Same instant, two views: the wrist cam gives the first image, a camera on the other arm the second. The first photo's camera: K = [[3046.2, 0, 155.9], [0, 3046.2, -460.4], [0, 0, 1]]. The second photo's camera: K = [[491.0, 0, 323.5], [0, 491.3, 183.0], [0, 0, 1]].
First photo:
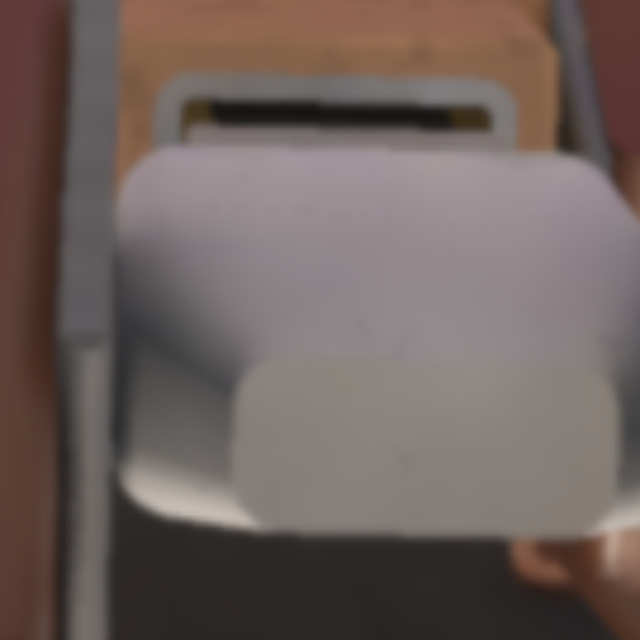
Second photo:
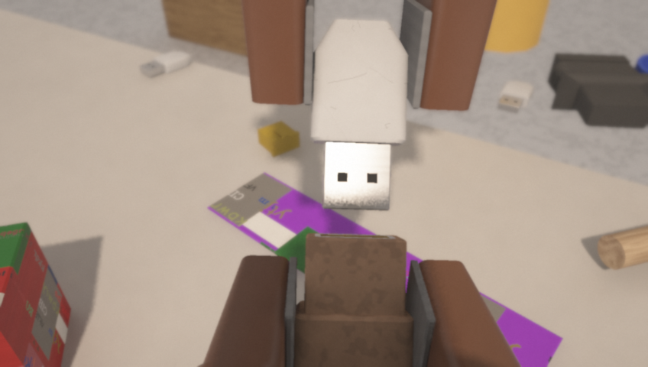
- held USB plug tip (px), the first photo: (343, 187)
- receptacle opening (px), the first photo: (335, 162)
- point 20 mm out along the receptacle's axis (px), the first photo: (372, 277)
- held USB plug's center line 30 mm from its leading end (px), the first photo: (413, 407)
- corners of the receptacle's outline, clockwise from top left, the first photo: (180, 97), (492, 104), (490, 228), (177, 220)
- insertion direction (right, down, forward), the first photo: [0.00, 0.01, 1.00]
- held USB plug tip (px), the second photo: (355, 209)
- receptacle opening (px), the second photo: (354, 236)
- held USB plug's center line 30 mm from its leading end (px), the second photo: (360, 45)
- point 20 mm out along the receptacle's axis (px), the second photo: (357, 126)
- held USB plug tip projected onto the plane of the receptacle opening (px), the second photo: (354, 236)
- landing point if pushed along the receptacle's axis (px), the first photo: (335, 163)

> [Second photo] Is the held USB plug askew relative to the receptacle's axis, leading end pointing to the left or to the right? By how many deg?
0 deg

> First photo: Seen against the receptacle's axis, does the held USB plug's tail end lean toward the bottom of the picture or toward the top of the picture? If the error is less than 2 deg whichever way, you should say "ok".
ok
